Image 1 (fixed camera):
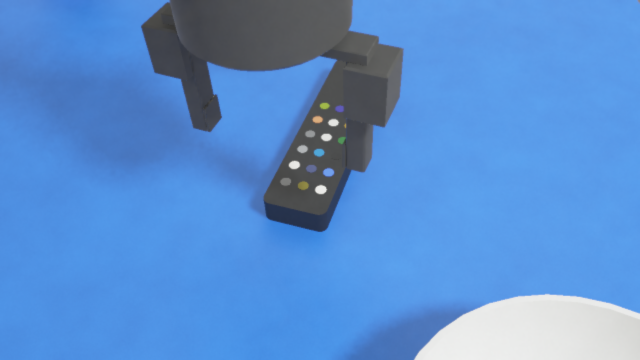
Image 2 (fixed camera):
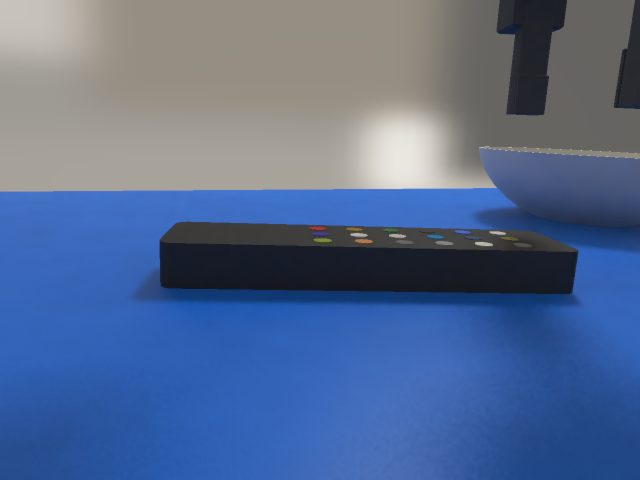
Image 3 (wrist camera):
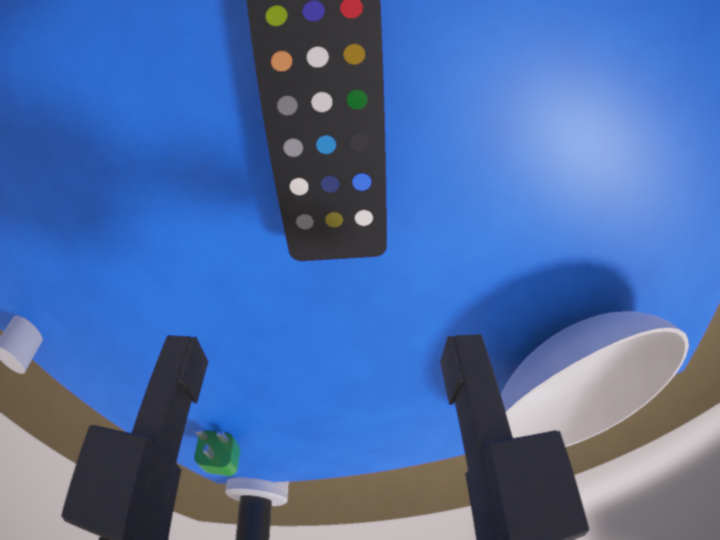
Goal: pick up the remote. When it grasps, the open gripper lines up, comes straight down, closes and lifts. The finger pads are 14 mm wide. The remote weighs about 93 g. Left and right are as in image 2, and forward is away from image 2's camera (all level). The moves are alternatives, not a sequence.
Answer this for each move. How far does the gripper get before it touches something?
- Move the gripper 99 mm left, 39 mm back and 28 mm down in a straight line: All the way
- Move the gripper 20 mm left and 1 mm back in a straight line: All the way
